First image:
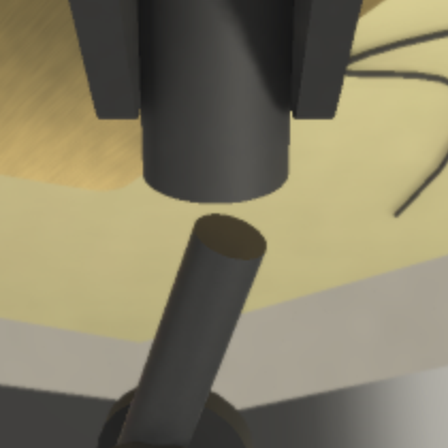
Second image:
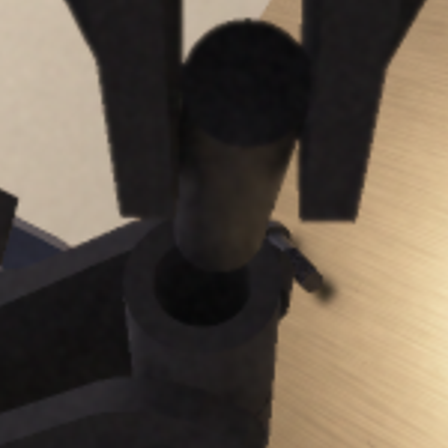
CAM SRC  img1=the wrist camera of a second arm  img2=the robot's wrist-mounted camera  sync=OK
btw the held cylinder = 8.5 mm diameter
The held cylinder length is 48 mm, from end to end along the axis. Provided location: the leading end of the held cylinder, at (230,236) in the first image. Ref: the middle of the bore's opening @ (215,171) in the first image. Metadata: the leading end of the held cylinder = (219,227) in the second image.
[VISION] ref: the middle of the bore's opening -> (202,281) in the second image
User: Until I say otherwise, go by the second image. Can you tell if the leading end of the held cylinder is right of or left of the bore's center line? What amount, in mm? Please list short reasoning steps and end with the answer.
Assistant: Tip at (219,227), bore at (202,281)
Gap along the axis ≈ 8.5 mm
Pushed straight in, it lands at (218,269)
Its miss has a component of 16.7 px right
Scale that way ≈ 10.23 px/mm
Offset = 16.7 / 10.23 = 1.6 mm
Answer: right, 1.6 mm
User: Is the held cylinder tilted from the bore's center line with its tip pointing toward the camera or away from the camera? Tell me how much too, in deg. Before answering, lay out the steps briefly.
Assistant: If it were straight, the held cylinder would be seen about 29° from end-on
It's seen about 11° from end-on
Its back end leans 29 - 11 = 18° toward the camera, so its tip points away from the camera
Answer: away, 18°
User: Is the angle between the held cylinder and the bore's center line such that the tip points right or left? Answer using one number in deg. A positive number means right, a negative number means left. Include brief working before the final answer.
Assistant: Tip at (219,227)
30 mm back along its center line: (234,149)
If it were straight, that would be at (219,37)
The difference has a component of 13.7 px right
At about 13.26 px/mm, that's 13.7 / 13.26 = 1.0 mm
Its back end leans asin(1.0 / 30) = 2° that way, so its tip points left
Answer: -2
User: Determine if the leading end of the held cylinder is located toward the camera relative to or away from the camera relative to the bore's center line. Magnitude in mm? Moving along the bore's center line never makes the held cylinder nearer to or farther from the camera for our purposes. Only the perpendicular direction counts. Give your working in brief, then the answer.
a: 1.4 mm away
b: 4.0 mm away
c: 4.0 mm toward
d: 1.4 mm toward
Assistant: The second image: tip at (219,227), bore at (202,281)
The first image: tip at (230,236), bore at (215,171)
Let g be the gap along the axis, d the offset away from the second image's camera, and s the offset to the right in the second image
s ≈ 1.6 mm
In the second image it looks 5.0 mm out along the axis: 0.45 g + 0.89 d - 0.01 s = 5.0
In the first image it looks 7.1 mm out along the axis: 0.91 g + 0.08 d - 0.41 s = 7.1
Solving: g = 8.4 mm, d = 1.4 mm
Answer: a
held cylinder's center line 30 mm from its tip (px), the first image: (158,429)
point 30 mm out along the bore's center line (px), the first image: (215,402)
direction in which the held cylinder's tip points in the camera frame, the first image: [0.29, -0.81, -0.51]
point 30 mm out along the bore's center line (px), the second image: (199,113)
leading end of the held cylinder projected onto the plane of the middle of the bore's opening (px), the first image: (231,166)
